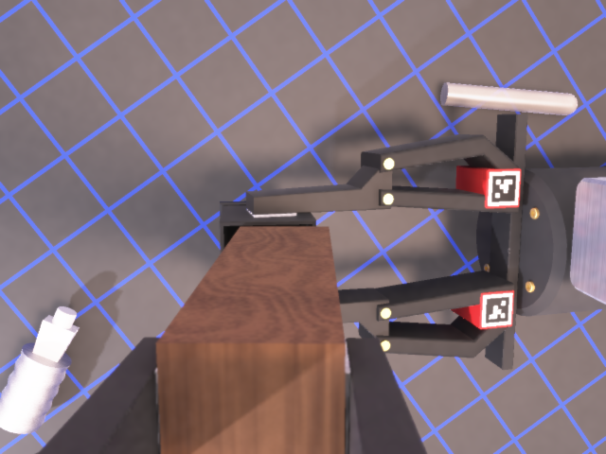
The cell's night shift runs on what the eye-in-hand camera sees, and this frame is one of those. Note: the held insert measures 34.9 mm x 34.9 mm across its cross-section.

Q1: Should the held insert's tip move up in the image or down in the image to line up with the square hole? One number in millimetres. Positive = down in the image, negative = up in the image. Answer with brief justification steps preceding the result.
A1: Tip at (284, 269), square hole at (268, 268)
Gap along the axis ≈ 2.3 mm
Pushed straight in, it lands at (284, 268)
Its miss has a component of 0.7 px down in the image
Scale that way ≈ 2.43 px/mm
Offset = 0.7 / 2.43 = 0.3 mm
So: -0.3
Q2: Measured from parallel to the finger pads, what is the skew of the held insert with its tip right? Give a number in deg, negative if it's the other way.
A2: 0
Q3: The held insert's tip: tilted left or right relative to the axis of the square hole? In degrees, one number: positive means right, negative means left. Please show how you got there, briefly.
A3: Tip at (284, 269)
50 mm back along its center line: (277, 308)
If it were straight, that would be at (296, 308)
The difference has a component of 19.2 px left
At about 3.18 px/mm, that's 19.2 / 3.18 = 6.0 mm
Its back end leans asin(6.0 / 50) = 7° that way, so its tip points right
So: 7
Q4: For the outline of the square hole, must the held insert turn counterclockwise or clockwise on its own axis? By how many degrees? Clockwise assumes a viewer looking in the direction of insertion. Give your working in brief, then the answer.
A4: Across its tip, its midline runs from (241, 269) to (328, 269)
Matched to the square hole, that would run from (241, 269) to (328, 269)
So it's rolled about 0°
So: 0°
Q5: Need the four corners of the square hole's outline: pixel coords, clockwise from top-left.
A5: (223, 225), (312, 224), (312, 308), (225, 311)
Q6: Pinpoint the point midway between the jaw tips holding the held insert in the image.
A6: (261, 383)
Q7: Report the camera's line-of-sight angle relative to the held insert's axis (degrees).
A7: 14°
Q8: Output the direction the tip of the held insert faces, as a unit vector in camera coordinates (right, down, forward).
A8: [0.02, -0.17, 0.99]
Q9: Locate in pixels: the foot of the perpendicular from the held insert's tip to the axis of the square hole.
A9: (269, 269)
